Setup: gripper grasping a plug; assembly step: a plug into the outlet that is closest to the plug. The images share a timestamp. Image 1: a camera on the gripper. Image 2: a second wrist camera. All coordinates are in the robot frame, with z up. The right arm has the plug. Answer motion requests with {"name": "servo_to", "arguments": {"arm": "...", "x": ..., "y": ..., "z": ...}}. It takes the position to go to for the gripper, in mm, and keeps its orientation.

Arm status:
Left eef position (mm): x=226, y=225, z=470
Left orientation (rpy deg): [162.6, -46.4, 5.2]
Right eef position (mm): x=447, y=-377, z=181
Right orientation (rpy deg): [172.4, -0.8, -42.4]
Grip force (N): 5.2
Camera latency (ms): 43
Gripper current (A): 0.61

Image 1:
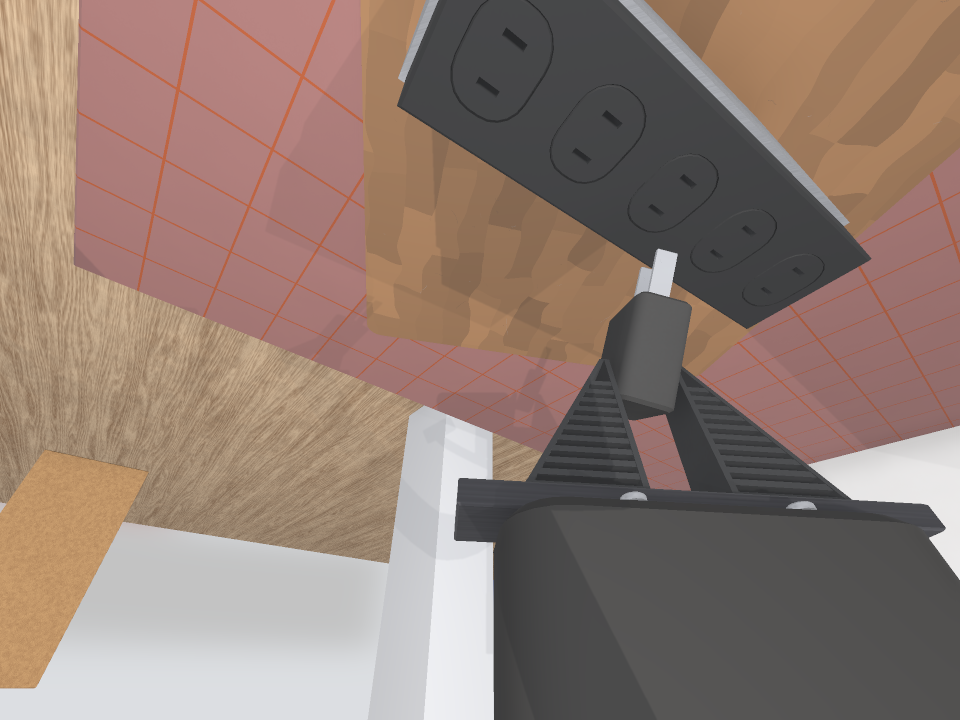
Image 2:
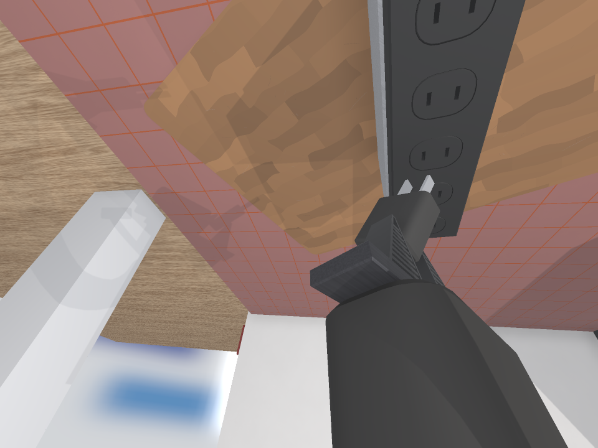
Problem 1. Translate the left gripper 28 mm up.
{"name": "servo_to", "arguments": {"arm": "left", "x": 226, "y": 225, "z": 498}}
